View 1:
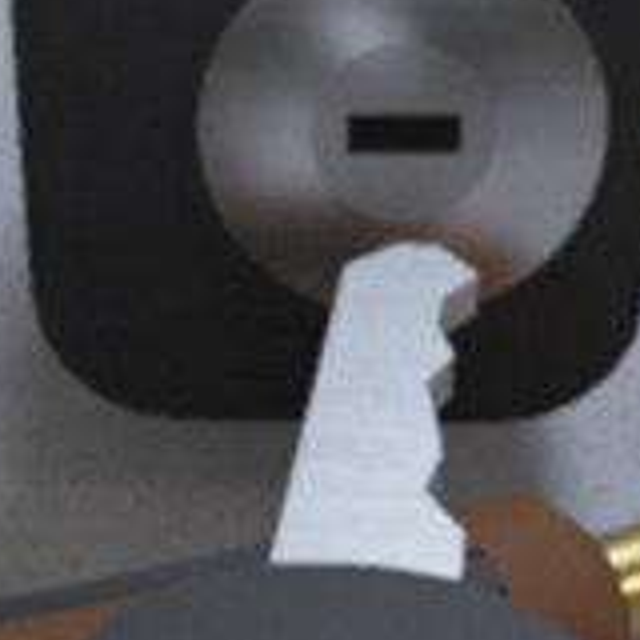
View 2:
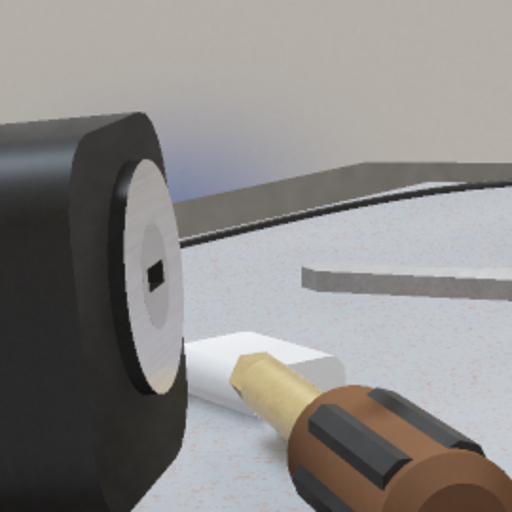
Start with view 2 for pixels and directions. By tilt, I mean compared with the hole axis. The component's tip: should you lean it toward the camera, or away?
toward

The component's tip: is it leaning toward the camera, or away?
away

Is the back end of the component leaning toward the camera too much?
Yes

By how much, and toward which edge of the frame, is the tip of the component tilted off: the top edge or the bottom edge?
7° toward the top edge

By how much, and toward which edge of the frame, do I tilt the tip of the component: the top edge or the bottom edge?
7° toward the bottom edge

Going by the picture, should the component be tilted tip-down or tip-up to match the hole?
tip-down

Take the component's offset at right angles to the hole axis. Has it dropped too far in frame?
Yes
